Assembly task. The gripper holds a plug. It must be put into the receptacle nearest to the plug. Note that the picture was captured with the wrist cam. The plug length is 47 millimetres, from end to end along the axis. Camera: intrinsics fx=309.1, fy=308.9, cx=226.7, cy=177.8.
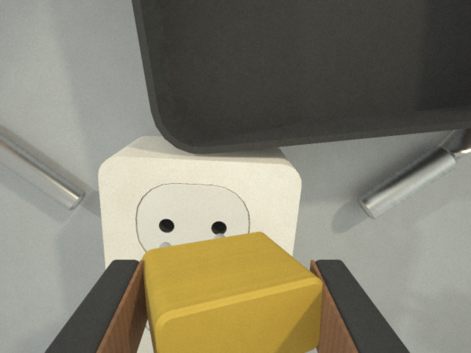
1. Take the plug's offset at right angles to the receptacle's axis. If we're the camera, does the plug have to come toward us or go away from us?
toward us
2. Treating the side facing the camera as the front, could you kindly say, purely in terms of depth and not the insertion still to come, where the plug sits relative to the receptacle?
Behind it
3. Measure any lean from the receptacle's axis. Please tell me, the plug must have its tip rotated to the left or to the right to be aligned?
To the right.
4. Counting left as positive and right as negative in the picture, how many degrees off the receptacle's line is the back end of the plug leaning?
-18°
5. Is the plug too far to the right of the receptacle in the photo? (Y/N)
Y
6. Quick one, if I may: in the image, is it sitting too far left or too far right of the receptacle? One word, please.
right
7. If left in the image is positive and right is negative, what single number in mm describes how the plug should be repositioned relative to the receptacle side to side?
+1.2 mm
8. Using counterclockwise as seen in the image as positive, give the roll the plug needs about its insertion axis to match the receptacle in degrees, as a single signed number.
-3
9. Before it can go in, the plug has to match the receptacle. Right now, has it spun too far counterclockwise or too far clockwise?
counterclockwise
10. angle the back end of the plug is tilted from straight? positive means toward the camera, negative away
+10°
